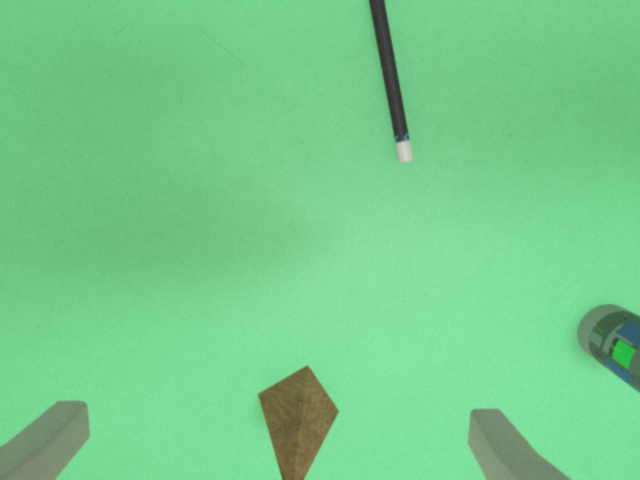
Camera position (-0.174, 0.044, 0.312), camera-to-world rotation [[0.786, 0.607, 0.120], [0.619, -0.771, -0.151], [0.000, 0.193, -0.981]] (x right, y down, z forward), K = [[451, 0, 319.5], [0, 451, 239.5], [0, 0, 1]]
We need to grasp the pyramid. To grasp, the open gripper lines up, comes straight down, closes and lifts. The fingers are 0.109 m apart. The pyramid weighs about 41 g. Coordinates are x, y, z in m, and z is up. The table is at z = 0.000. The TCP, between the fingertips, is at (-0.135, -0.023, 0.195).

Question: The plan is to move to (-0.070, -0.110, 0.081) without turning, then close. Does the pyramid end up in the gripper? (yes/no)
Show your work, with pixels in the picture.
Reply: Open fingertips: (201, 473) and (388, 477)
Their height above the table: 0.081 m
Way in: clear.
The fingers overlap it by 0.009 m from their tips.
Width at the pads: 0.012 m
Once gripped, the pads press on it about 15° from head-on.
Weight: about 41 g
Center of mass: (297, 422), 0.001 m horizontally from the middle of where it's gripped
The pads can hold that.
Answer: yes

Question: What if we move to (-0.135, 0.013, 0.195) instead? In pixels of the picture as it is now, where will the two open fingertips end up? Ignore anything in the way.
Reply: (160, 326) and (556, 334)

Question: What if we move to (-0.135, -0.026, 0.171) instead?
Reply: (121, 383) and (441, 389)
